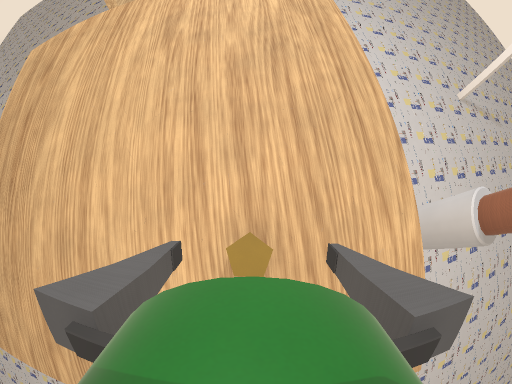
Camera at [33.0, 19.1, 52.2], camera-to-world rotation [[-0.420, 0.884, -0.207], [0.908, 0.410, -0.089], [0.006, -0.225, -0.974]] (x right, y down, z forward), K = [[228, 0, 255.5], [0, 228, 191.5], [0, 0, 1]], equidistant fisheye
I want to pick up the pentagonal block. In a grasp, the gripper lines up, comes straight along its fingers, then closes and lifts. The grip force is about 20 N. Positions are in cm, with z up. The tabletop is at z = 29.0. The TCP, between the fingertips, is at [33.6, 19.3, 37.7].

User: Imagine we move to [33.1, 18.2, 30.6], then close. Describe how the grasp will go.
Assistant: It's held firmly, and lifts cleanly.

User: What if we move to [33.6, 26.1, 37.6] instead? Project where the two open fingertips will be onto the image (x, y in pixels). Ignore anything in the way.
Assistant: [277, 295] and [402, 283]

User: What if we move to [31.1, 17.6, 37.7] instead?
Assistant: [176, 205] and [318, 207]

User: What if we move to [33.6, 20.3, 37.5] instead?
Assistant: [195, 256] and [337, 257]

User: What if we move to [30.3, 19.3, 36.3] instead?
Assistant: [207, 209] and [336, 210]
